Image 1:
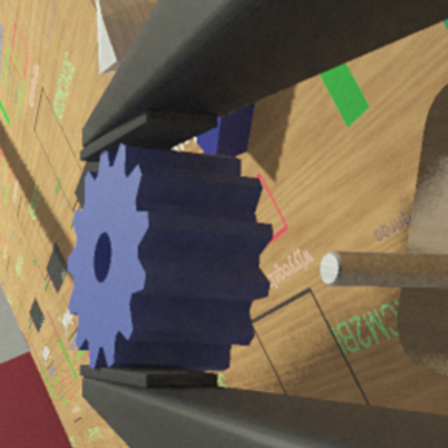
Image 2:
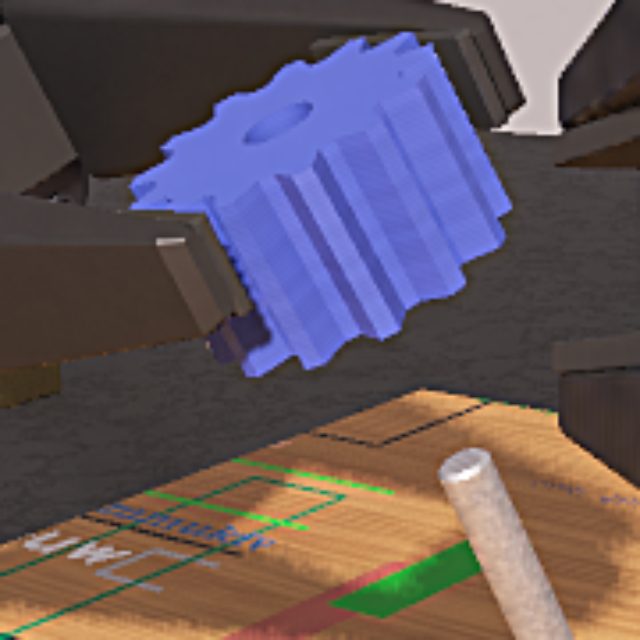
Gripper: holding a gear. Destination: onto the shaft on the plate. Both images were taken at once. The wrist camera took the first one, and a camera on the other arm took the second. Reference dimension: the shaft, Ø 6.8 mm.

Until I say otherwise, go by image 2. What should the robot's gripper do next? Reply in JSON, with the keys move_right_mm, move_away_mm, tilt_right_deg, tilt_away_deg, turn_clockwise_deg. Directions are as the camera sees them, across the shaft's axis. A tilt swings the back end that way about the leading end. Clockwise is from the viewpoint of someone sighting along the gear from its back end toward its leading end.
{"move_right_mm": 1.5, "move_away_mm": -3.0, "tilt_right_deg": 3, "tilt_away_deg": 1, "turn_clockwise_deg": 0}
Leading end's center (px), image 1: (213, 265)
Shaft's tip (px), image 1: (328, 268)
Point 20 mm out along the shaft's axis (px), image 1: (234, 266)
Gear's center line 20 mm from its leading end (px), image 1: (109, 258)
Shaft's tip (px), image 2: (462, 461)
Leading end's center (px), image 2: (361, 277)
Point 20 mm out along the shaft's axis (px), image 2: (397, 323)
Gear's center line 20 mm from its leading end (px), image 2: (283, 132)
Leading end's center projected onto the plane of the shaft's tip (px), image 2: (446, 457)
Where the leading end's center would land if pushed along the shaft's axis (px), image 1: (339, 268)
